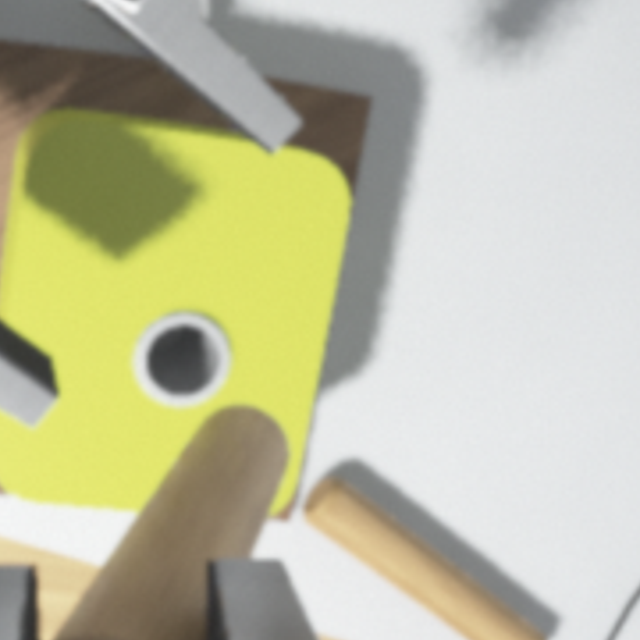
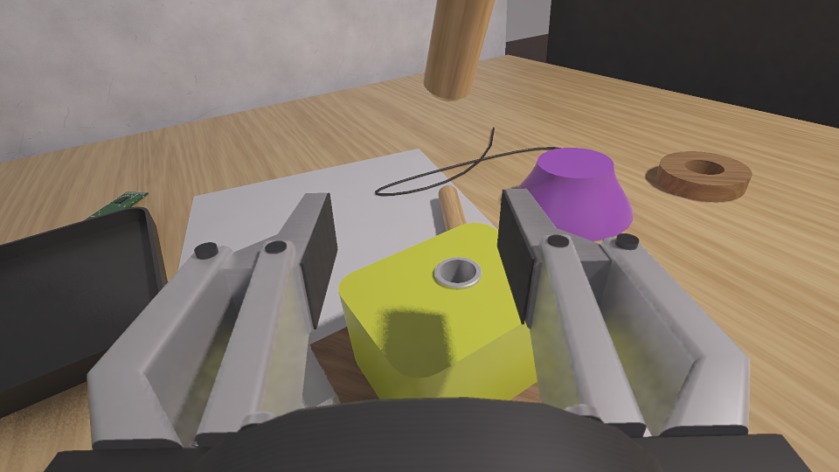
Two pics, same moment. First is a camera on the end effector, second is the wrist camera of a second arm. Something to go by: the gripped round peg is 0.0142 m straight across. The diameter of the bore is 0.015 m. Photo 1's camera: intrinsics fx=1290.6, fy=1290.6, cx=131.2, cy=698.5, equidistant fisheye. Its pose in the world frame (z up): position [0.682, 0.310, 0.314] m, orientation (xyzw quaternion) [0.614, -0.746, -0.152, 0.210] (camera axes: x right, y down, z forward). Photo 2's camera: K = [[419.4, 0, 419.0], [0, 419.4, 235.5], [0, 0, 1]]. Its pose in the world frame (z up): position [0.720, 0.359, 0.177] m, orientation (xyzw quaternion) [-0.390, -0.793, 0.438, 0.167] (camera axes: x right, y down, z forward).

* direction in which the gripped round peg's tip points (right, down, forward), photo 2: [-0.15, 0.63, 0.76]
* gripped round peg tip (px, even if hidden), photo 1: [243, 447]
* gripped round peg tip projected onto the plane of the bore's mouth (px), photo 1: [165, 332]
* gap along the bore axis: 73.7 mm
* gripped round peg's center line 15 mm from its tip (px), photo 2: [456, 41]
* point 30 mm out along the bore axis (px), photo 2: [455, 207]
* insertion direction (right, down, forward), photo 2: [0.08, 0.82, 0.56]

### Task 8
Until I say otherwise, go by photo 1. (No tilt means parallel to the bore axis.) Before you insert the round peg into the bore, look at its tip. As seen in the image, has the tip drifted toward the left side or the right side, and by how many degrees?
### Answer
The right side, 21 degrees

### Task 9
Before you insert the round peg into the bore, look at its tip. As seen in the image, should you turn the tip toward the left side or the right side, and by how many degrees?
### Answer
The left side, 21 degrees
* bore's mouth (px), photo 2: [457, 270]
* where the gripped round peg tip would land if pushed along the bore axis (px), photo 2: [453, 281]
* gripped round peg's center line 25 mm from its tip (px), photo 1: [212, 504]
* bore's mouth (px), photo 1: [182, 360]

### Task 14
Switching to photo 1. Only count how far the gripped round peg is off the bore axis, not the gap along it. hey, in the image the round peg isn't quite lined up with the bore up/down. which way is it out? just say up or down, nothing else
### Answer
up
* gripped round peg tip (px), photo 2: [445, 91]
